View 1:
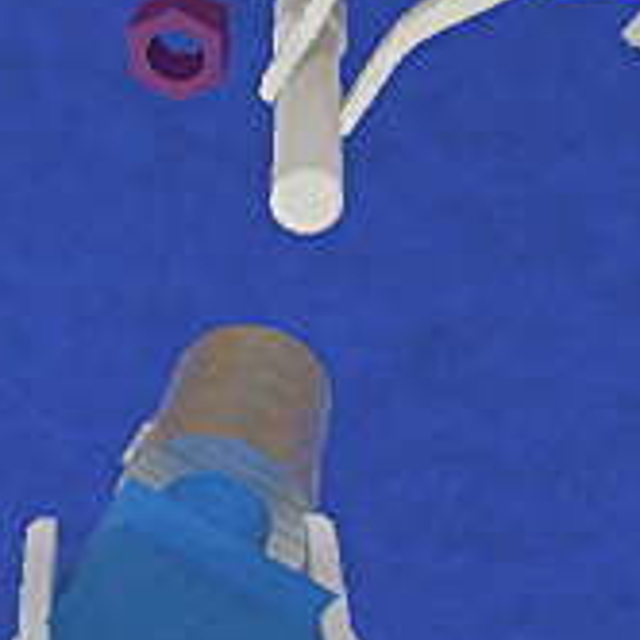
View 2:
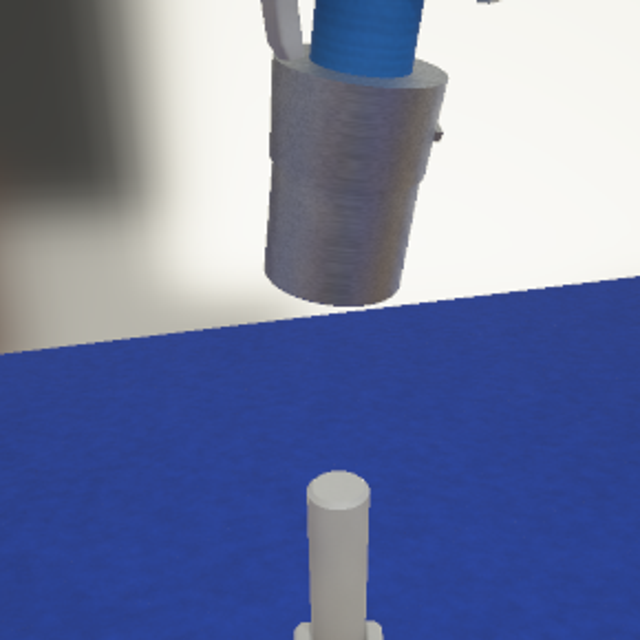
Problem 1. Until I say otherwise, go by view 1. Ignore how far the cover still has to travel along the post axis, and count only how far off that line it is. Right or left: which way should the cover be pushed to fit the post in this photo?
It should be pushed to the right.
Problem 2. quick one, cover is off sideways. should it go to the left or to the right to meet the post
to the right
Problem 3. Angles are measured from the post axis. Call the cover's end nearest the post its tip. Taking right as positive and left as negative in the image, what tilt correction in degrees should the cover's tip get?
-7°
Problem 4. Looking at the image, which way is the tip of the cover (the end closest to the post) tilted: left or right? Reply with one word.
right
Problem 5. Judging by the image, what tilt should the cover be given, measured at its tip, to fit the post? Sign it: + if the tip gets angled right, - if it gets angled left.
-7°
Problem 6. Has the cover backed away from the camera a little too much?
Yes
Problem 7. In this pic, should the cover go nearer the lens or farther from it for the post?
Nearer
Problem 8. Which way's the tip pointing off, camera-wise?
Away from the camera.
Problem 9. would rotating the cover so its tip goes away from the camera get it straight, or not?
no
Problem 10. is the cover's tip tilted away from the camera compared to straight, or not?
yes
